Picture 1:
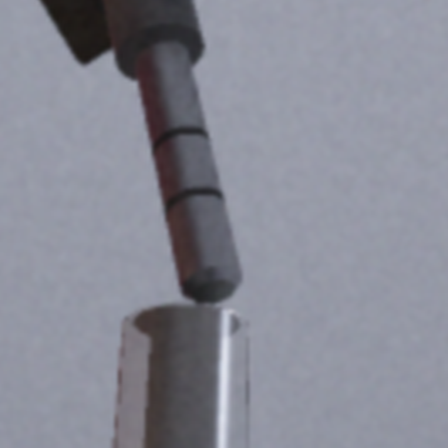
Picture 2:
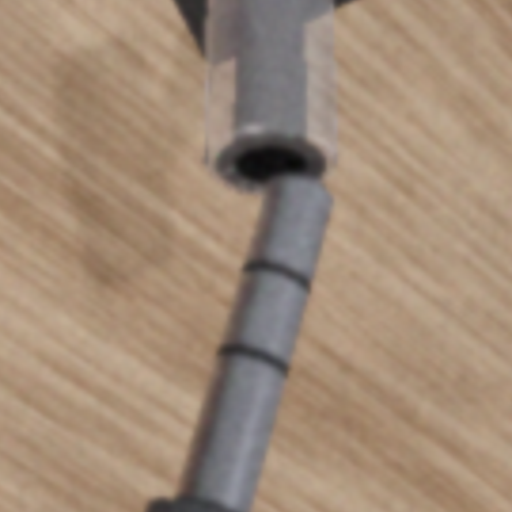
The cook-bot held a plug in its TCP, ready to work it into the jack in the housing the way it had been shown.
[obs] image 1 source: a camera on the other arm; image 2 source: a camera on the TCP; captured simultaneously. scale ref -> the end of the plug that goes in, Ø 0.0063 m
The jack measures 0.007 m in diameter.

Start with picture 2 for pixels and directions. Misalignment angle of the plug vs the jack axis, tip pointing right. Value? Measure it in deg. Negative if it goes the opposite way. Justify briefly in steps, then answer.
Tip at [303, 184]
20 mm back along its center line: [242, 400]
If it were straight, that would be at [306, 401]
The difference has a component of 64.7 px left
At about 11.92 px/mm, that's 64.7 / 11.92 = 5.4 mm
Its rear end leans asin(5.4 / 20) = 16° that way, so its tip points right
=> 16
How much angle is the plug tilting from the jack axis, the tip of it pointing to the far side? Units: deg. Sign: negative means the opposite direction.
-5
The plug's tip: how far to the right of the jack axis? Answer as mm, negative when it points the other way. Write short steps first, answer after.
Tip at [303, 184], jack at [270, 164]
Gap along the axis ≈ 2.5 mm
Pushed straight in, it lands at [302, 159]
Its miss has a component of 32.1 px right
Scale that way ≈ 10.74 px/mm
Offset = 32.1 / 10.74 = 3.0 mm
=> 3.0
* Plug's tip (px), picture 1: [213, 292]
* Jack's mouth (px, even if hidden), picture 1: [186, 324]
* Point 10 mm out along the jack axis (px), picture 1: [191, 225]
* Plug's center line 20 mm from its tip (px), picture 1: [176, 125]
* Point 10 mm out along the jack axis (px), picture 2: [270, 265]
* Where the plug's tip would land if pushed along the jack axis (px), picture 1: [212, 318]
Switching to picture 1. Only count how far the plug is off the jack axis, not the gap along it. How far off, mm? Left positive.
-2.5 mm
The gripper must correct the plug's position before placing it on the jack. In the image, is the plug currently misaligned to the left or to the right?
To the right
